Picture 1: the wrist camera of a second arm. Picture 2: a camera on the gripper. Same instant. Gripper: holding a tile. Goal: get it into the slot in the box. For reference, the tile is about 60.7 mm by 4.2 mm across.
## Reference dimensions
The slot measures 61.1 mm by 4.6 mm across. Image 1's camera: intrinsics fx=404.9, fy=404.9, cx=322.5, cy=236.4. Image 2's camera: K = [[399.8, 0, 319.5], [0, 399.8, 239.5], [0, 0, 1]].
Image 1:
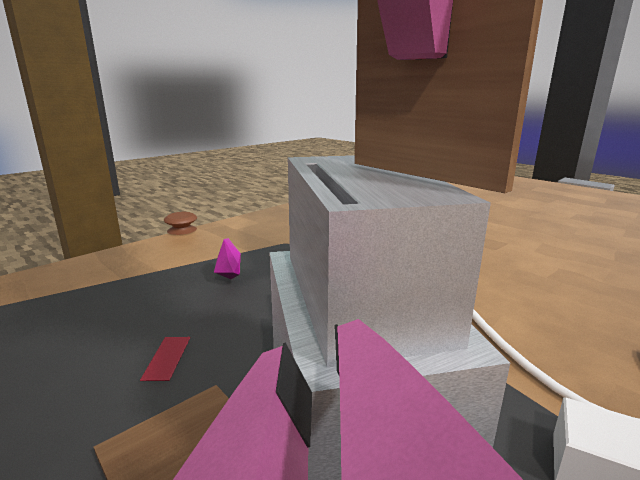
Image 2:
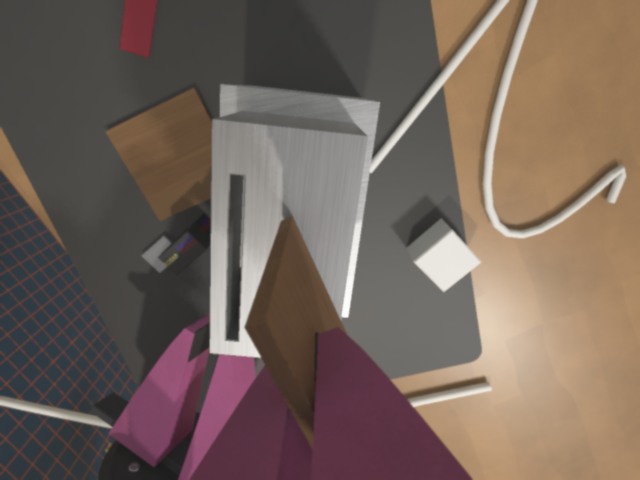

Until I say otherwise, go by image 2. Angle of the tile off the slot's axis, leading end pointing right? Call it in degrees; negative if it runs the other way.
+0.9
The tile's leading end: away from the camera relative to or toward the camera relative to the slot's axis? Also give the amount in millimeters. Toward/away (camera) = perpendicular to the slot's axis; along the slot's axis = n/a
Away, 4 mm
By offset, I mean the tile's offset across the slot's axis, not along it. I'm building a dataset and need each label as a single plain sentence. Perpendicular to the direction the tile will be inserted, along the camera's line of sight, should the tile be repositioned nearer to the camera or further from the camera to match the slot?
It should be repositioned nearer to the camera.
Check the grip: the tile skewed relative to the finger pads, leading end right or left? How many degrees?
Right, 0.8°
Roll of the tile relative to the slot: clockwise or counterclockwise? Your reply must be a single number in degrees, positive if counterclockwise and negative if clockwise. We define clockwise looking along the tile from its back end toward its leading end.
+28.6
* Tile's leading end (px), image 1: [421, 175]
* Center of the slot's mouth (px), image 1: [327, 179]
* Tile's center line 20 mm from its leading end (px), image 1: [426, 114]
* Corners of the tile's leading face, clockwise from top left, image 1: [354, 164], [361, 162], [511, 191], [505, 193]
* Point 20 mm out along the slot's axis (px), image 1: [328, 119]
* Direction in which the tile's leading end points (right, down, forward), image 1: [0.01, 0.93, 0.36]
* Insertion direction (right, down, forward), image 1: [-0.01, 0.94, 0.35]
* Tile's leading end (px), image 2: [323, 296]
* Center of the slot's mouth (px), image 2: [234, 264]
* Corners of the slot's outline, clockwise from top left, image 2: [229, 174], [244, 175], [238, 341], [225, 340]
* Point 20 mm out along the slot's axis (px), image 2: [220, 292]
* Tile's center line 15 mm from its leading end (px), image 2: [322, 319]
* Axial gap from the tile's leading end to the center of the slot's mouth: 2 mm
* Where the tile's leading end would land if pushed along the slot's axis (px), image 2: [323, 293]
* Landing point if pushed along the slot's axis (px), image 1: [421, 180]
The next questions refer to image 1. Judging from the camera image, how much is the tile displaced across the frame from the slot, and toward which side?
32 mm toward the right
